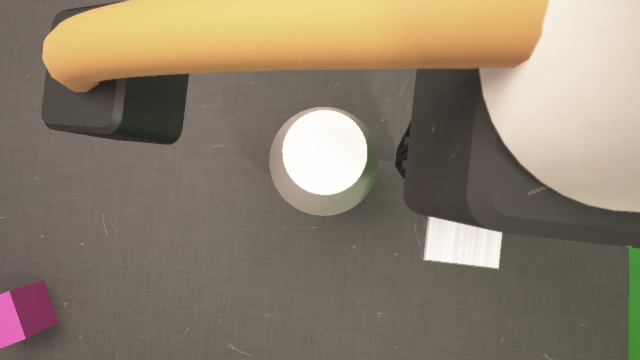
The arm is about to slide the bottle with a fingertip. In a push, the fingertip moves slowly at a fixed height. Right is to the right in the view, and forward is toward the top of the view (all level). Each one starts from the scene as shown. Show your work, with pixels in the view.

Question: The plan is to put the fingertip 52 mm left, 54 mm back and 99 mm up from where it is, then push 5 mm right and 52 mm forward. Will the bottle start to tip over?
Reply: Center of mass: [323, 166]
Path: [311, 285] to [326, 140]
The push is 112 mm up, and the edge of the base is 23 mm past the center of mass.
Tipping takes table friction over about 0.2, and most tables have more.
Answer: Yes.

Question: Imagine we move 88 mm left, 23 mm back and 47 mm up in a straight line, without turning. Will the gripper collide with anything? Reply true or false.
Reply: Path of the gripper's tip: [400, 158] to [241, 197]
Height above the table: 14 mm to 60 mm
After 21 mm, a finger hits the bottle at [378, 163].
Answer: true

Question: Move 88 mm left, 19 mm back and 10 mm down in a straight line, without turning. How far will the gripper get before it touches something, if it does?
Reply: Path of the gripper's tip: [400, 158] to [257, 189]
Height above the table: 14 mm to 4 mm
After 18 mm, a finger hits the bottle at [378, 163].
Answer: About 18 mm
